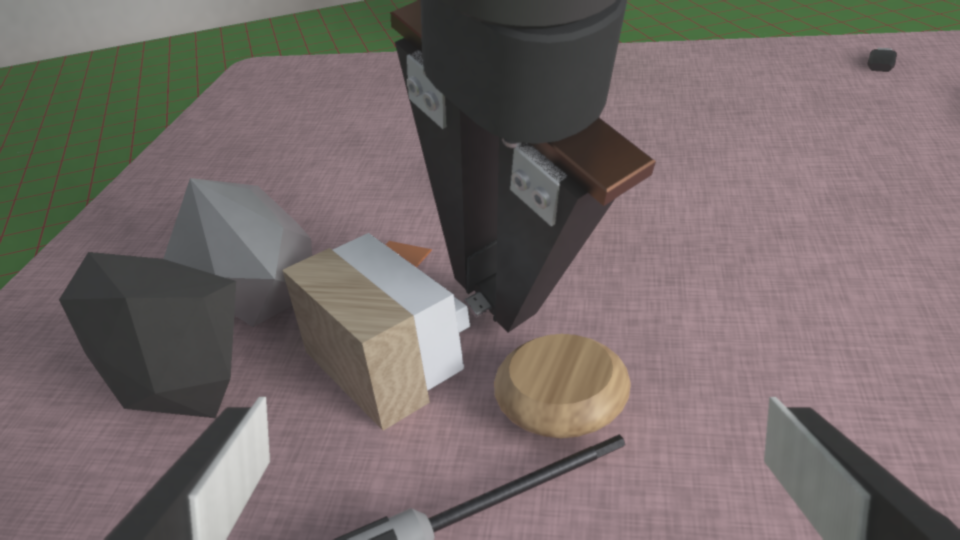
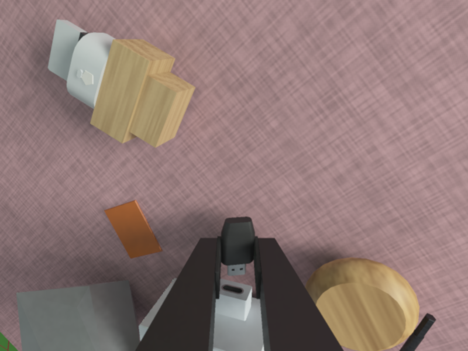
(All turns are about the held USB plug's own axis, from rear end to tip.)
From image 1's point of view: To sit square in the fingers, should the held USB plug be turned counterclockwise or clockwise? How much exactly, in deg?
counterclockwise, 10 degrees

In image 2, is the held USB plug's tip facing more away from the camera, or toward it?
away

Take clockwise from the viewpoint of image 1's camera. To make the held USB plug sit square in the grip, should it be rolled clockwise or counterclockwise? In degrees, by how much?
counterclockwise, 10 degrees
